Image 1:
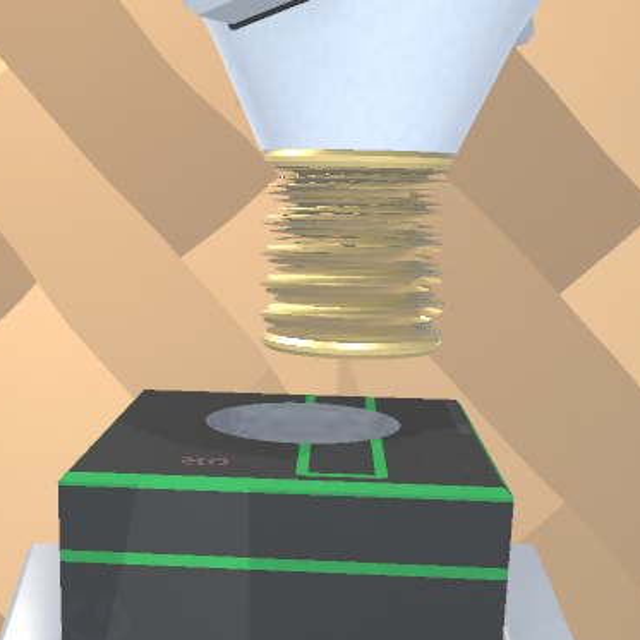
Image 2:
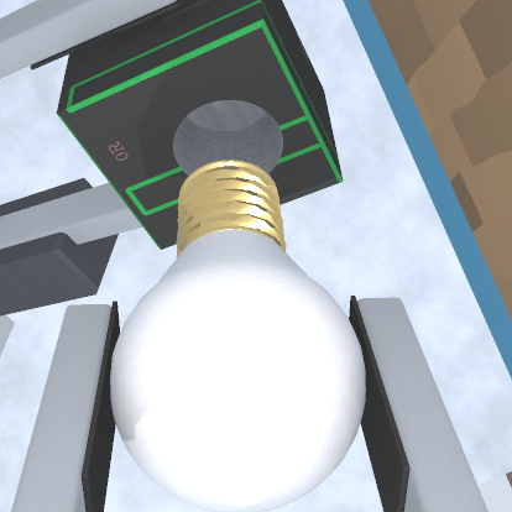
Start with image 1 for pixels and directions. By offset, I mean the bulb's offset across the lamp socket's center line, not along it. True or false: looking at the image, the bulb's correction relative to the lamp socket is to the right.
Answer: False

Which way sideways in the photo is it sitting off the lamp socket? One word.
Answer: right

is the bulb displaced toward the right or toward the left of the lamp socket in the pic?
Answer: toward the right

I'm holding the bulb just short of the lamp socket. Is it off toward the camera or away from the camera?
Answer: It's off toward the camera.
